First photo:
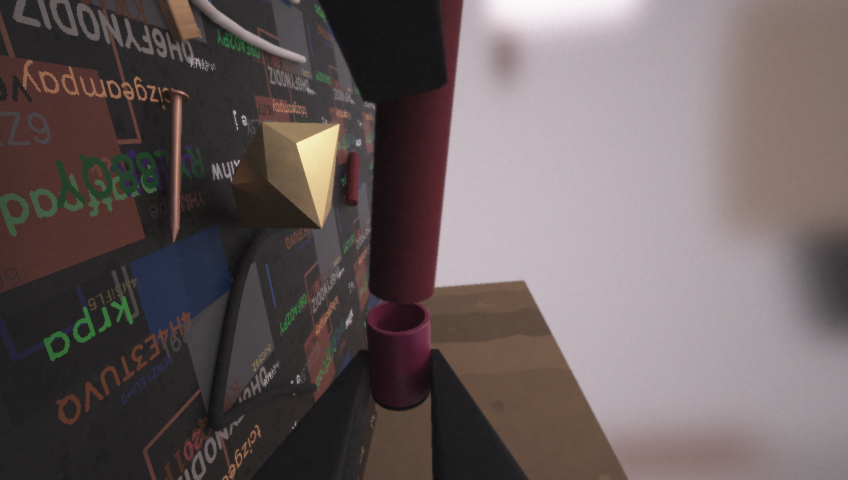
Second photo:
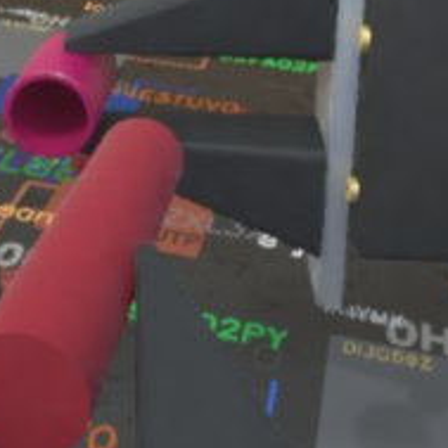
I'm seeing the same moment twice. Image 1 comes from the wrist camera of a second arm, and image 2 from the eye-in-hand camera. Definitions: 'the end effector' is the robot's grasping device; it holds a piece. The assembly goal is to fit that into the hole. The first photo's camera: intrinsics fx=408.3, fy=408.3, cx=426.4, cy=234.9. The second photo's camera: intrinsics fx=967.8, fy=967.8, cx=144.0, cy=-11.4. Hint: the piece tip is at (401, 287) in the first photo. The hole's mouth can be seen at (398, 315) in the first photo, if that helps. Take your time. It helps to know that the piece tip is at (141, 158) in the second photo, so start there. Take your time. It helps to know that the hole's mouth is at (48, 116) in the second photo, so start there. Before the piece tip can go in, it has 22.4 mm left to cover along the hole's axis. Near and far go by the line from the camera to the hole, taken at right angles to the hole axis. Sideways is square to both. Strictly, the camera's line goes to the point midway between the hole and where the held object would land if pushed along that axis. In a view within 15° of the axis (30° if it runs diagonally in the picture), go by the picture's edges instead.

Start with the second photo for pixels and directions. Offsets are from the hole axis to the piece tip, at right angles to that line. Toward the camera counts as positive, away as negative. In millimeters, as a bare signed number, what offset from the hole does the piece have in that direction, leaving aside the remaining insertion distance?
11.2
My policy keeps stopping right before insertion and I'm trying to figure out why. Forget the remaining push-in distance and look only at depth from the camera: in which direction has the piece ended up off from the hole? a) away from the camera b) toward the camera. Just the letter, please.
b
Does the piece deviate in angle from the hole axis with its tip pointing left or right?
Right
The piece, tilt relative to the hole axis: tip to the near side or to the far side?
Far side
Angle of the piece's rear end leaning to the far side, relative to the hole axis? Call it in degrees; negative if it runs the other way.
-4
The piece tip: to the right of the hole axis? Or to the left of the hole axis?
Right
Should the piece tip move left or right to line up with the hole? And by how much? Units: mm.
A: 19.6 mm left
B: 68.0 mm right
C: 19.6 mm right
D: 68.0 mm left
A
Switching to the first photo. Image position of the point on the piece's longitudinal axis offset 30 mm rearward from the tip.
(410, 158)
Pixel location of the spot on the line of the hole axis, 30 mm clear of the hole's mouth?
(394, 223)
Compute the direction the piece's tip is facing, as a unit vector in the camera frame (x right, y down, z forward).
[-0.08, 0.94, 0.34]
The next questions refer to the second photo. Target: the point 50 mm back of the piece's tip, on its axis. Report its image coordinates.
(74, 292)
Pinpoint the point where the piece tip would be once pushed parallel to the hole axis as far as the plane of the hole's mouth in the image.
(156, 110)
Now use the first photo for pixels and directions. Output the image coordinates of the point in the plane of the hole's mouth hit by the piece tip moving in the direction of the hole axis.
(404, 364)
